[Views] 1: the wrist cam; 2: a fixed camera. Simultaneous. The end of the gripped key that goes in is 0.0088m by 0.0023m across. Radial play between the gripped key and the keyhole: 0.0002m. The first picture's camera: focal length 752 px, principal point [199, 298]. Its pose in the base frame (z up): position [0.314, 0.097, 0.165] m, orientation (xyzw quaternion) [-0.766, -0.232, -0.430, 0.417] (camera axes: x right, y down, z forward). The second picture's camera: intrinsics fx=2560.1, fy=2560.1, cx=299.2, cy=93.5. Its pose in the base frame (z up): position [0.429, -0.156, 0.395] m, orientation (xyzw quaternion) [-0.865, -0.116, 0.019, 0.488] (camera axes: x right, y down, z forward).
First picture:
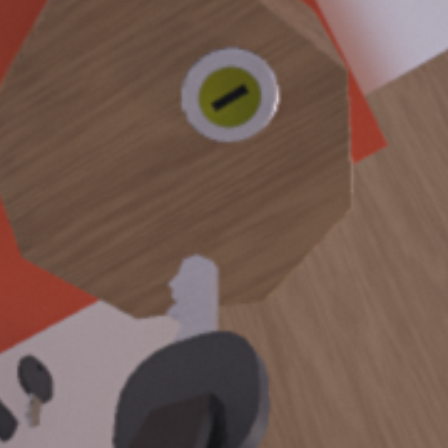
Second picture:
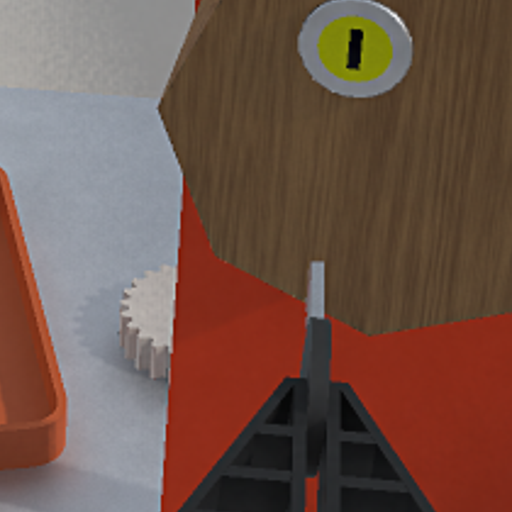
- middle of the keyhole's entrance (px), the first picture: [229, 97]
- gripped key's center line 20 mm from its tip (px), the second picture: [313, 348]
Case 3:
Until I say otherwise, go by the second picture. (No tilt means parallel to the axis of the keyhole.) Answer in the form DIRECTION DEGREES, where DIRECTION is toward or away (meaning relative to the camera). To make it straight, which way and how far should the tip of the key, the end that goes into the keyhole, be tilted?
away 7
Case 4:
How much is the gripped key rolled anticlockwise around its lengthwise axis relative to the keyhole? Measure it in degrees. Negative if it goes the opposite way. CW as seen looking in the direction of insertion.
-3
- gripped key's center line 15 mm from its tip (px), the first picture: [191, 325]
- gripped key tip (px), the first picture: [193, 261]
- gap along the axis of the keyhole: 55.6 mm
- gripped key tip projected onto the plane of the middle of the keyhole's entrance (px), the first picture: [186, 133]
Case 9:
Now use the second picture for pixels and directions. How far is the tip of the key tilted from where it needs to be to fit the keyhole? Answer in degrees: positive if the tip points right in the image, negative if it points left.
-10°
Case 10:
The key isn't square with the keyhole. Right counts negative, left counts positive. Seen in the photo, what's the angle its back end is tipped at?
-10°
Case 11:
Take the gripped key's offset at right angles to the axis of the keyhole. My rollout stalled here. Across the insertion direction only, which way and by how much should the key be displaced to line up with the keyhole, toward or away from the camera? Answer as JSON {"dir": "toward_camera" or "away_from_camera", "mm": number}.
{"dir": "toward_camera", "mm": 12.7}
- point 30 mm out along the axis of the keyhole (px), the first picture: [240, 153]
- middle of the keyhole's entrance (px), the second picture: [355, 49]
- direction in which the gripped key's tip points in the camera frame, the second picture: [0.02, -0.65, 0.76]
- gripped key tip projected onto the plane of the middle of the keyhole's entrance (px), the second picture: [359, 108]
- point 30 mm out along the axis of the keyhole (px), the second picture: [331, 129]
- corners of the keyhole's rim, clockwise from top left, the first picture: [210, 103], [244, 83], [249, 92], [215, 112]
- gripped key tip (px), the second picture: [315, 267]
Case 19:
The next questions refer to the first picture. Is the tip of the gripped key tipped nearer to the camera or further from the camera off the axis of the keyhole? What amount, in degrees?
12 degrees nearer
